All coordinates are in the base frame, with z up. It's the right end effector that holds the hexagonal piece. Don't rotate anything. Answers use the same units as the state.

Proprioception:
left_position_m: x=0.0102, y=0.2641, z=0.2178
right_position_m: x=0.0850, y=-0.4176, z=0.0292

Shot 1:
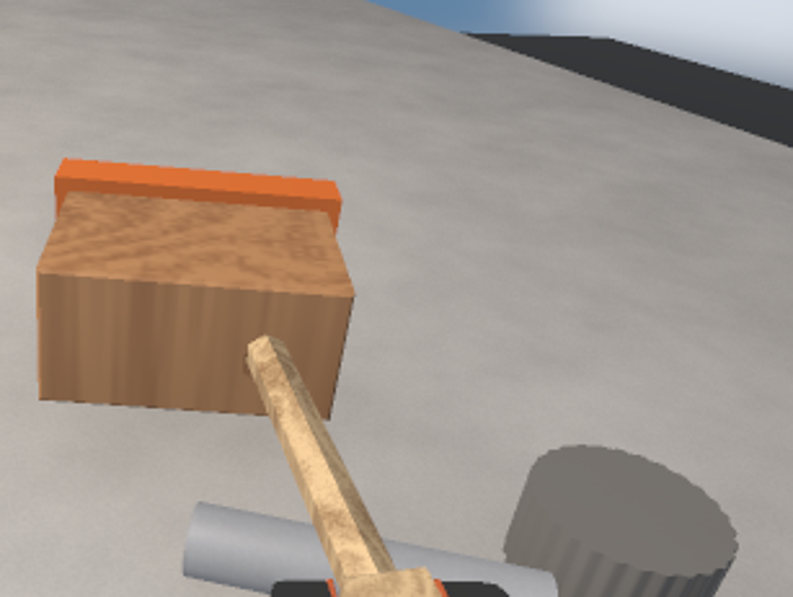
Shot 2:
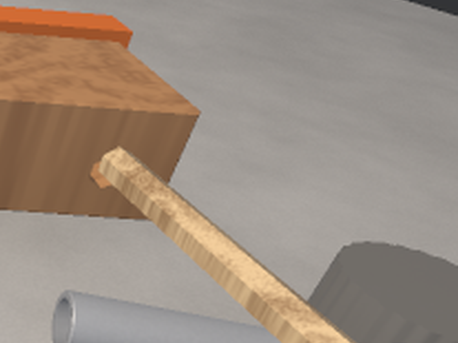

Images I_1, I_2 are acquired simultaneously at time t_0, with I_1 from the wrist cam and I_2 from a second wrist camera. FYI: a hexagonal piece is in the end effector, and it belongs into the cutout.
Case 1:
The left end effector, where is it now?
x=0.0102, y=0.2641, z=0.2178
